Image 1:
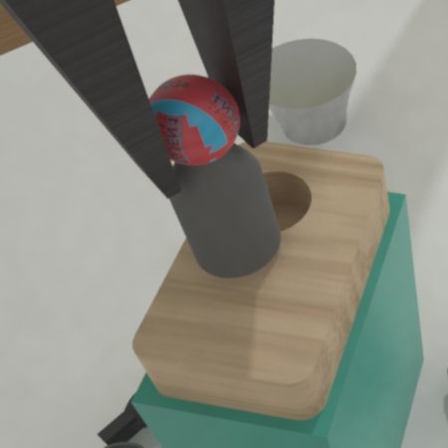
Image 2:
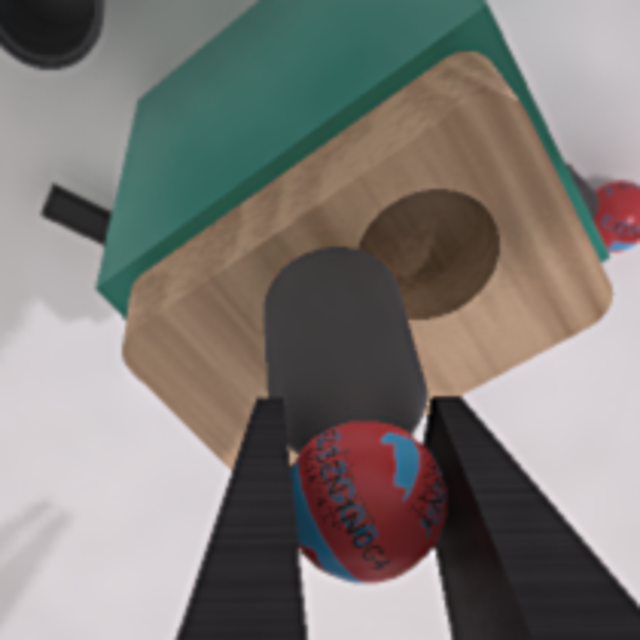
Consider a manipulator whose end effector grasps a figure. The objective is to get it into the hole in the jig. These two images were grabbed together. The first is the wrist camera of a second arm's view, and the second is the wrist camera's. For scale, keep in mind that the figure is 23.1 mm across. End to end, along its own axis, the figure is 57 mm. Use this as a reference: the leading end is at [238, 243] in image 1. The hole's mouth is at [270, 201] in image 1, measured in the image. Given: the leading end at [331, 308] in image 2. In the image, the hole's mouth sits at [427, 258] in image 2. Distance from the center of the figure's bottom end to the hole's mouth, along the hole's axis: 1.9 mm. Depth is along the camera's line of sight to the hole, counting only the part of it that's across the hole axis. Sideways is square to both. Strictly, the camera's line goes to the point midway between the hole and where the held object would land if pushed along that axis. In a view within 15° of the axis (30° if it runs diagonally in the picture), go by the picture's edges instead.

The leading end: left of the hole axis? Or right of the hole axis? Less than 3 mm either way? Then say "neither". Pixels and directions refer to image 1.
left
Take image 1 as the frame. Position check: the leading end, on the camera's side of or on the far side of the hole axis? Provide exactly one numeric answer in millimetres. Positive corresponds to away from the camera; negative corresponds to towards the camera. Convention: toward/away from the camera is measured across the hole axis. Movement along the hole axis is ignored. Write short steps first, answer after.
Image 1: leading end at [238, 243], hole at [270, 201]
Image 2: leading end at [331, 308], hole at [427, 258]
Let g be the gap along the axis, d the offset away from image 1's camera, and s the offset to the right in image 1
s ≈ -11.7 mm
In image 1 it looks -8.5 mm out along the axis: 0.67 g + 0.74 d + 0.03 s = -8.5
In image 2 it looks 1.8 mm out along the axis: 0.51 g - 0.62 d + 0.6 s = 1.8
Solving: g = 1.9 mm, d = -12.7 mm
So: -12.7
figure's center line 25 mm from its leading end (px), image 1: [215, 182]
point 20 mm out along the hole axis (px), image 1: [255, 153]
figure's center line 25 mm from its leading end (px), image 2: [346, 398]
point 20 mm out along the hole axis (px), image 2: [450, 324]
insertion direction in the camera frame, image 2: [-0.01, -0.68, 0.73]
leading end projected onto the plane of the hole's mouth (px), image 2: [330, 302]
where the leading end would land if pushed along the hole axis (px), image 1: [239, 248]
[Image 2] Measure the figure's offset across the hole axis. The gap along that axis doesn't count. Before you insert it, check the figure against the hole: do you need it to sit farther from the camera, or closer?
Closer
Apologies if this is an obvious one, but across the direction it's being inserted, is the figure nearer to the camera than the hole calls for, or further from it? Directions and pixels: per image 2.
further
